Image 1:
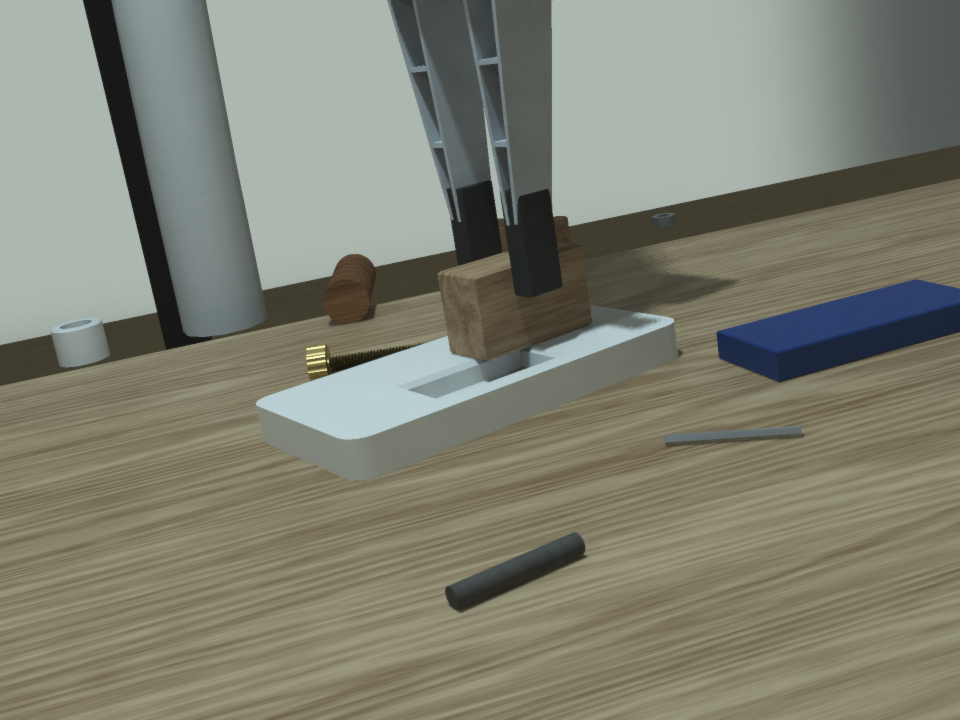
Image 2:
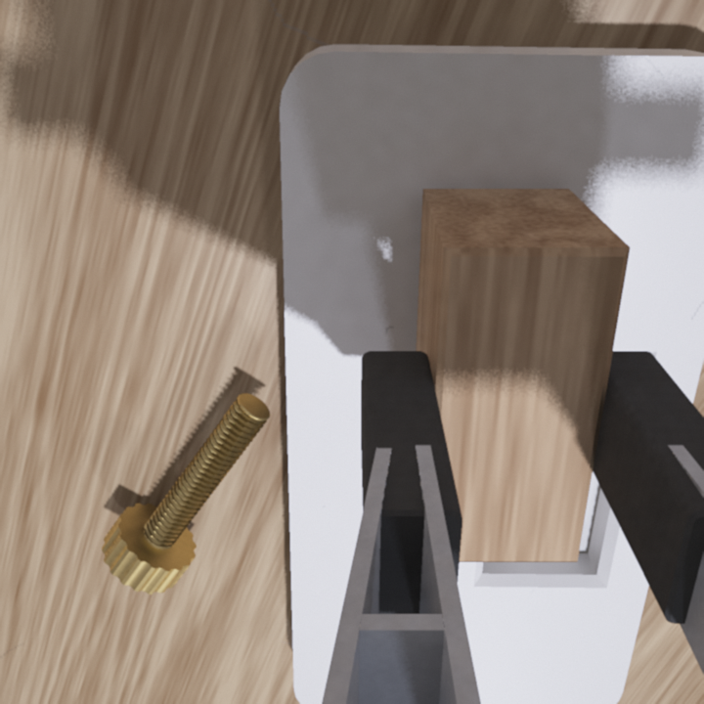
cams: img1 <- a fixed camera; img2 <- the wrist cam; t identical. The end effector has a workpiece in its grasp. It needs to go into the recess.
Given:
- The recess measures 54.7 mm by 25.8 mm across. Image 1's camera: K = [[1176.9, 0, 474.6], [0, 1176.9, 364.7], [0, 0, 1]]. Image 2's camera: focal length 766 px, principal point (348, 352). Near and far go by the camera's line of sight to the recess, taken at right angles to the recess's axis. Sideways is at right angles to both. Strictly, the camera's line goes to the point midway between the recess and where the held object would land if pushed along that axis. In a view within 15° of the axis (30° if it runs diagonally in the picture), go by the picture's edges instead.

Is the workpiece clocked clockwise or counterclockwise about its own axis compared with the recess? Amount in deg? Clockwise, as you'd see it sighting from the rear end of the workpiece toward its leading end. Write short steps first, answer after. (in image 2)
Across its leading end, its midline runs from (421, 330) to (544, 330)
Matched to the recess, that would run from (421, 329) to (544, 331)
So it's rolled about 1° counterclockwise
So: counterclockwise, 1 degree
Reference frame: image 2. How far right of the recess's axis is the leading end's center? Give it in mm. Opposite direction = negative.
-2.7
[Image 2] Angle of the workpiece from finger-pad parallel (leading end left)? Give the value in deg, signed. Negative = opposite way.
0
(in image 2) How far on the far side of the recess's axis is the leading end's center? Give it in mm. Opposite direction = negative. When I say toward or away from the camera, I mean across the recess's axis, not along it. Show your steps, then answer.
Image 2: leading end at (482, 330), recess at (557, 478)
Image 1: leading end at (522, 338), recess at (482, 369)
Let g be the gap along the axis, d the offset away from image 2's camera, and s the offset to the right in image 2
s ≈ -2.7 mm
In image 2 it looks -29.9 mm out along the axis: 0.62 g + 0.79 d + 0.01 s = -29.9
In image 1 it looks 9.7 mm out along the axis: 0.96 g - 0.24 d - 0.15 s = 9.7
Solving: g = 0.2 mm, d = -38.0 mm
So: -38.0
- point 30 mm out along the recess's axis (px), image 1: (470, 292)
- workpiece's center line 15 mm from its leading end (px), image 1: (516, 303)
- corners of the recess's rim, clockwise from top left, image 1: (403, 385), (519, 345), (560, 354), (441, 397)
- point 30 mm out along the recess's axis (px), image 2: (600, 581)
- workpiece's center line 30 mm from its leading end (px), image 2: (514, 412)
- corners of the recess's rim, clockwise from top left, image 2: (509, 359), (644, 360), (599, 581), (483, 579)
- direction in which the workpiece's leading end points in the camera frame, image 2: [0.00, -0.44, 0.90]
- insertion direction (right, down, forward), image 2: [0.00, -0.44, 0.90]
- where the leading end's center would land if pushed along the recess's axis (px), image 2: (482, 330)
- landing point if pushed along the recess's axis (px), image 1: (522, 339)
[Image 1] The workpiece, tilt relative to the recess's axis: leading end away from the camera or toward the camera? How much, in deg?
0 degrees
